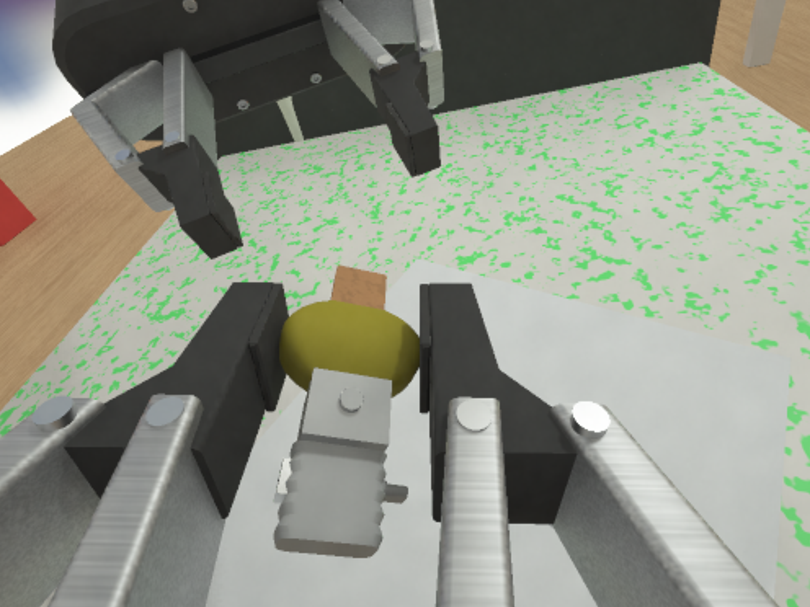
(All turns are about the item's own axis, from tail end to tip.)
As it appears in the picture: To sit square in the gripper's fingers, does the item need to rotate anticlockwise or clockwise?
anticlockwise
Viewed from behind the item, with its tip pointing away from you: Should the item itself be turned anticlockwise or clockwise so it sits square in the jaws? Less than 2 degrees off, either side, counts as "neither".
anticlockwise
